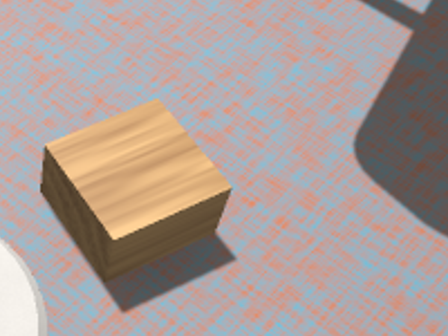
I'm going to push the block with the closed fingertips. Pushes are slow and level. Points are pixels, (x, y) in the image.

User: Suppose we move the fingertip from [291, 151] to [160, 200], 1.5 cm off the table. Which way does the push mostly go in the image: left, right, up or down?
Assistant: left

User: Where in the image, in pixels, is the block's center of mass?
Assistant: [131, 189]

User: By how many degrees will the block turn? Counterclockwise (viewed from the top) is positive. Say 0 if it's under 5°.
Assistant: -19
